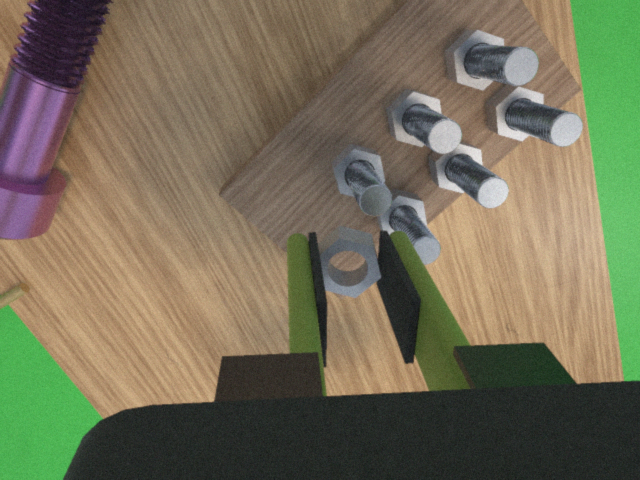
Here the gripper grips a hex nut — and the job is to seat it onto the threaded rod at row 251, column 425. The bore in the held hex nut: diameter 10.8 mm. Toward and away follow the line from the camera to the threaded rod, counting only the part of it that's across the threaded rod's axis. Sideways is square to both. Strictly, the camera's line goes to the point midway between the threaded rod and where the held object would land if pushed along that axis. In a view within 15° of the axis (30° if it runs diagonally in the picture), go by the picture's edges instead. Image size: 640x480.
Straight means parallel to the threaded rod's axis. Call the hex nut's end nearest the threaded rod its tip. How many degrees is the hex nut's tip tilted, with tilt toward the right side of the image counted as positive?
7.3°
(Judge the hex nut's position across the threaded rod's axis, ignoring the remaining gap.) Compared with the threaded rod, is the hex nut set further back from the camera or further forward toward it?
Further forward
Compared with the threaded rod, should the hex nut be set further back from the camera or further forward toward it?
Further back
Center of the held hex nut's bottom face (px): [347, 254]
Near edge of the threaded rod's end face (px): [419, 239]
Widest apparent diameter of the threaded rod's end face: 32 px
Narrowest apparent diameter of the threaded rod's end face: 27 px
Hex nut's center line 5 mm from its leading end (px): [347, 262]
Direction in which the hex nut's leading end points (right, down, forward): [0.04, -0.43, 0.90]
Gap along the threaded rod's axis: 9.0 mm
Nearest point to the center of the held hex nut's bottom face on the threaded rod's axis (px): [435, 264]
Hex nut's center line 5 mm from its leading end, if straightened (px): [350, 262]
